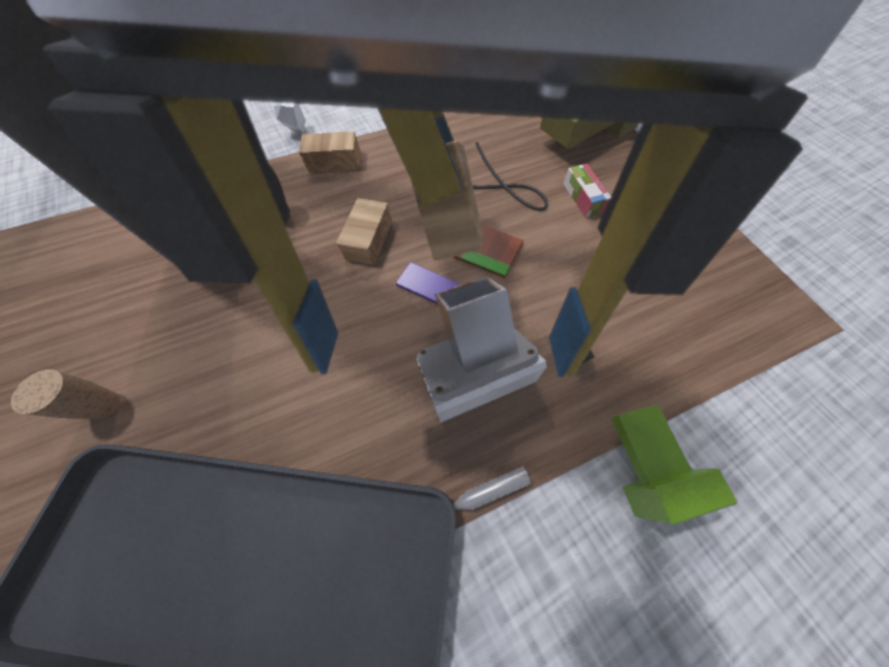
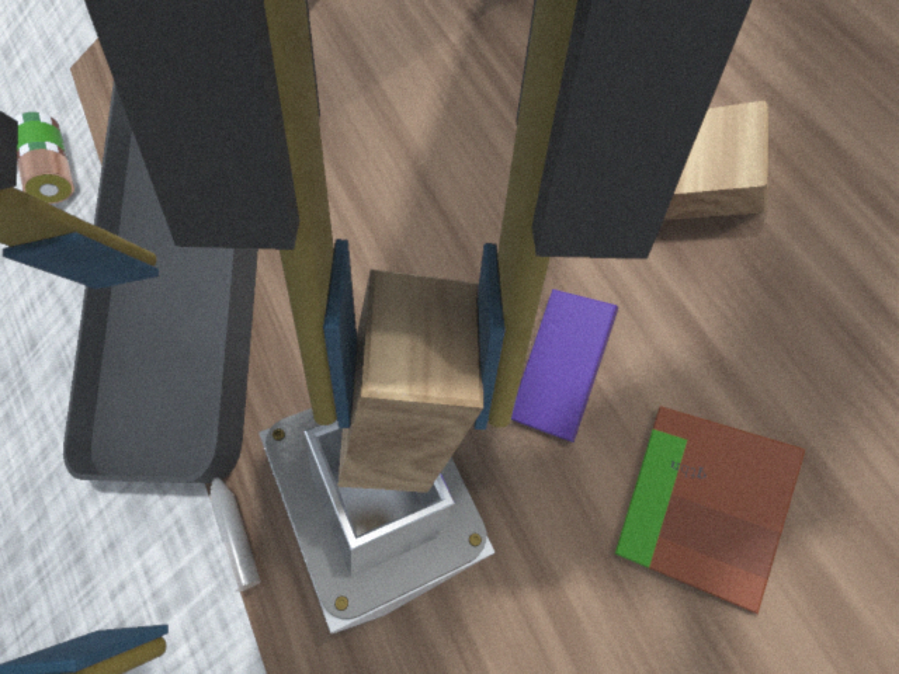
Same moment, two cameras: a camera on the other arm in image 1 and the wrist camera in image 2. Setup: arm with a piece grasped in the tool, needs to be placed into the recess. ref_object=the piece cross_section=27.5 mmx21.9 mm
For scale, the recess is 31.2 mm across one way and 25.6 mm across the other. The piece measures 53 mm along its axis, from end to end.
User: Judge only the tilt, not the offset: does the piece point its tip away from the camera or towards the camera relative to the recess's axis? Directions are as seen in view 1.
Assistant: Towards
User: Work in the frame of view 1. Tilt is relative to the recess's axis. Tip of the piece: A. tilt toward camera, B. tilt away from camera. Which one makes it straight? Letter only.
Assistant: B
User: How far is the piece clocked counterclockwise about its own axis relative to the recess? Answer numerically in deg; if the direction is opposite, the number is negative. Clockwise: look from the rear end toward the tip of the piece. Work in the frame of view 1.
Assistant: -25.6
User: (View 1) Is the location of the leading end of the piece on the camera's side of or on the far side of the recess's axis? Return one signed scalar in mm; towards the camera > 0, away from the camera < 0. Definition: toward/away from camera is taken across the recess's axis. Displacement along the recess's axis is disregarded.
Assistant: -1
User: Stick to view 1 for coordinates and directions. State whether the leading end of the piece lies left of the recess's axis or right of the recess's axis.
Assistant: Right
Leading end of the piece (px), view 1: (460,251)
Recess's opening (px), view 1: (468,291)
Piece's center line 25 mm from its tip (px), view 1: (448,206)
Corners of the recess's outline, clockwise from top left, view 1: (439,293), (484,278), (500,289), (450,307)
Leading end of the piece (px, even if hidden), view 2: (385,437)
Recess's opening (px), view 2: (378,466)
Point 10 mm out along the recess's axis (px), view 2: (380,454)
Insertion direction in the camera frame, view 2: [-0.13, 0.49, 0.86]
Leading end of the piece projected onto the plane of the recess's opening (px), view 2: (381,468)
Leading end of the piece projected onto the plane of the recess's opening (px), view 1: (469,291)
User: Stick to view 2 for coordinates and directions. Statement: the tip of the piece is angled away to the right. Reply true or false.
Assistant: false
